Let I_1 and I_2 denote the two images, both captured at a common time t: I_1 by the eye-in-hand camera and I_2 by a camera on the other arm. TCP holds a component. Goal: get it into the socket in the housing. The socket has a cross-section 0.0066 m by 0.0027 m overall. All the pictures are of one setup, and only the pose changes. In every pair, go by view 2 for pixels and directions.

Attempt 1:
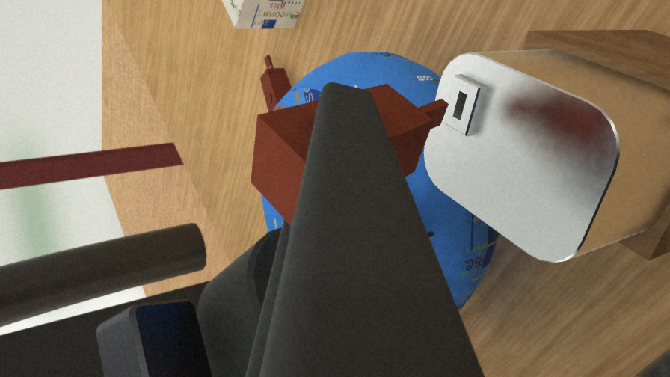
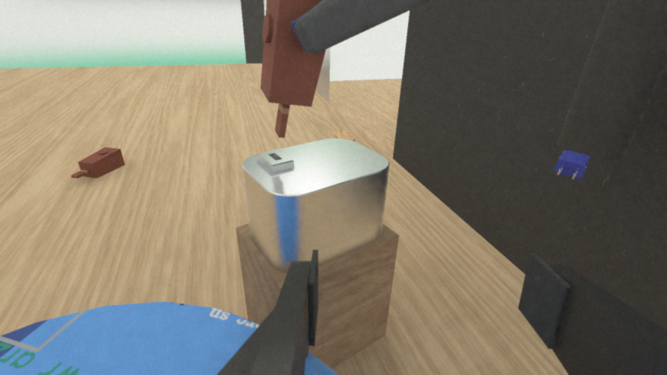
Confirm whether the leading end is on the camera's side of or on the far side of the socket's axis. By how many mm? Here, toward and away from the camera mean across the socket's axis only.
1.0 mm to the far side
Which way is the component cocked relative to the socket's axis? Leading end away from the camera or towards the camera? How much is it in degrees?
3 deg away
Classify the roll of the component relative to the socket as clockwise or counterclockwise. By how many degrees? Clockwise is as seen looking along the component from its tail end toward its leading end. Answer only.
13 deg clockwise
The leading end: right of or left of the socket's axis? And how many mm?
2.0 mm right
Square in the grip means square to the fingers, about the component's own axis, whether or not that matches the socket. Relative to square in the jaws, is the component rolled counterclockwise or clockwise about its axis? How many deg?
2 deg counterclockwise
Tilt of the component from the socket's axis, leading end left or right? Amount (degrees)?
11 deg left
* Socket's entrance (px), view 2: (275, 156)

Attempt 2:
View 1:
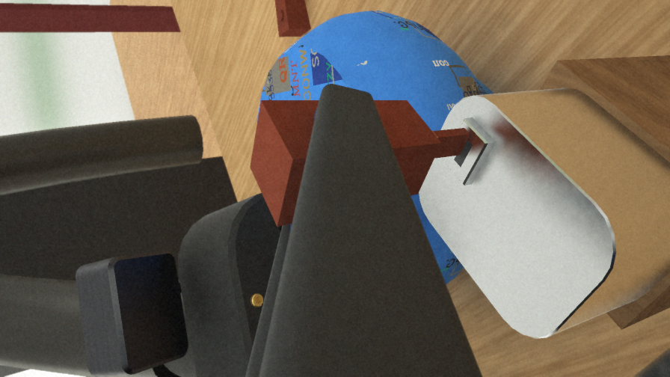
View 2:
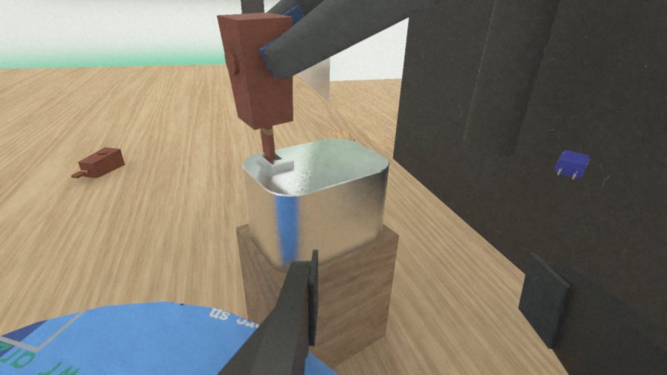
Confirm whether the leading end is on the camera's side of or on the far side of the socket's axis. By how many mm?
1.4 mm to the far side
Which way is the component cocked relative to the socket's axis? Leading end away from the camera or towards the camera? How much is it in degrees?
3 deg away
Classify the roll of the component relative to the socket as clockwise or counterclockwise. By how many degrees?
0 deg
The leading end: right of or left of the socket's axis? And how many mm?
2.1 mm left
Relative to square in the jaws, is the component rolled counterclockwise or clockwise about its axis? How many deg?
0 deg
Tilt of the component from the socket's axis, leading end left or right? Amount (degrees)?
2 deg right
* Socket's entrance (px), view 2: (275, 156)

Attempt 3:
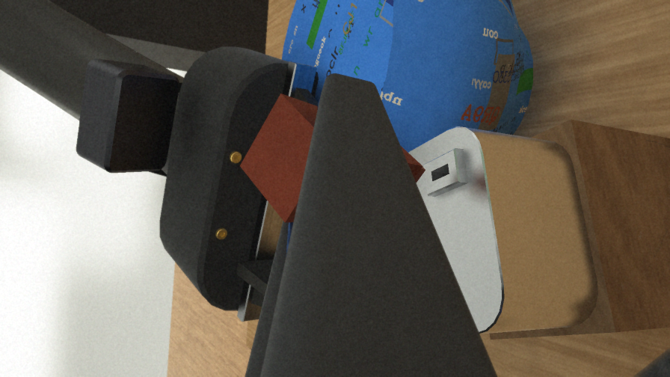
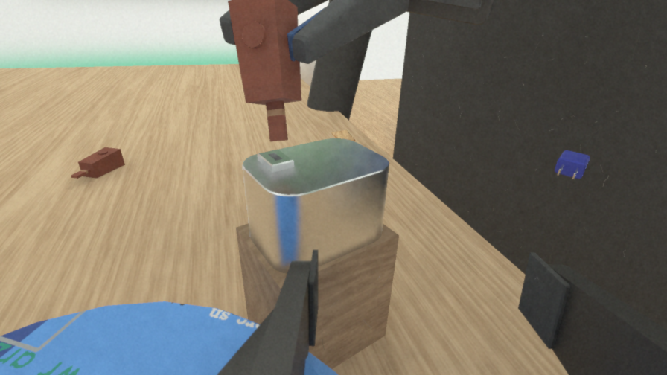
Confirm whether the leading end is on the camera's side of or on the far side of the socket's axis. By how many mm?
1.0 mm to the camera's side
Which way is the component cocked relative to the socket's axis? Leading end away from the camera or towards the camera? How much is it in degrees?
21 deg towards
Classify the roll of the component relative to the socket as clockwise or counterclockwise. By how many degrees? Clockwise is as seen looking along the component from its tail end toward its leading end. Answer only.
37 deg counterclockwise
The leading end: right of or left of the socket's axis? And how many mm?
1.7 mm right
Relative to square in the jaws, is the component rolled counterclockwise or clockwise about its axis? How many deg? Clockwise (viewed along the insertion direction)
3 deg counterclockwise
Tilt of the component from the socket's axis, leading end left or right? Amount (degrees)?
3 deg right
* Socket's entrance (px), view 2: (275, 156)

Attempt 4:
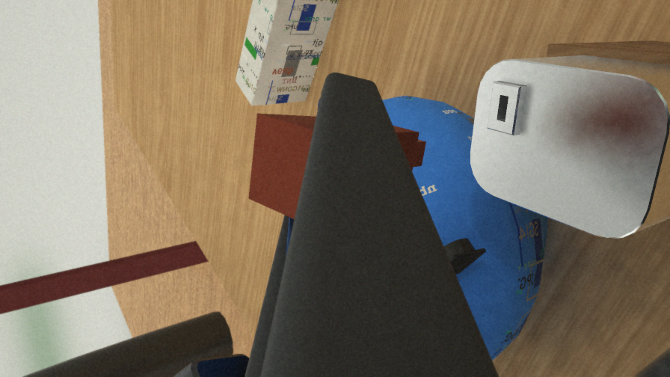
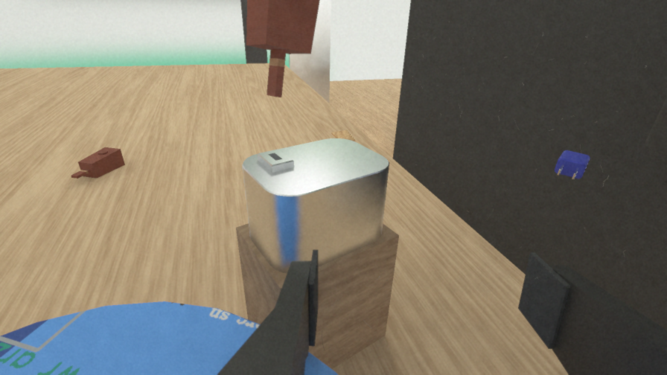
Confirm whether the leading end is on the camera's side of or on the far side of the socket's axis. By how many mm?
10.2 mm to the camera's side
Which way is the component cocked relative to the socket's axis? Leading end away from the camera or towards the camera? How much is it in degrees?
12 deg towards
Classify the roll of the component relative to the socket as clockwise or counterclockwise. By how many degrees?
1 deg clockwise
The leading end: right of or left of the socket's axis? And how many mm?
0.8 mm right
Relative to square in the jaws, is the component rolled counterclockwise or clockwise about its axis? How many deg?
24 deg counterclockwise
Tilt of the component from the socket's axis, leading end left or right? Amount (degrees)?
9 deg left
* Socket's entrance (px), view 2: (275, 156)
